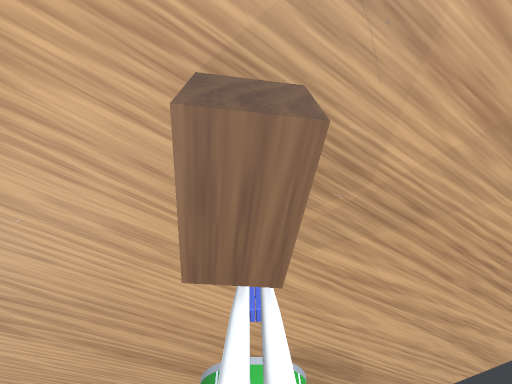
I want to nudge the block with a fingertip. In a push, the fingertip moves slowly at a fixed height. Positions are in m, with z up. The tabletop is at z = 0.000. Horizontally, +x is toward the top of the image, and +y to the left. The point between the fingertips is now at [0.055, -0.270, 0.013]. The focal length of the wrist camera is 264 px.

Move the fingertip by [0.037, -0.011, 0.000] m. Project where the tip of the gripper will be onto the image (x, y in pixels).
[283, 219]

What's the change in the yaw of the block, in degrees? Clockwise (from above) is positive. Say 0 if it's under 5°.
-19
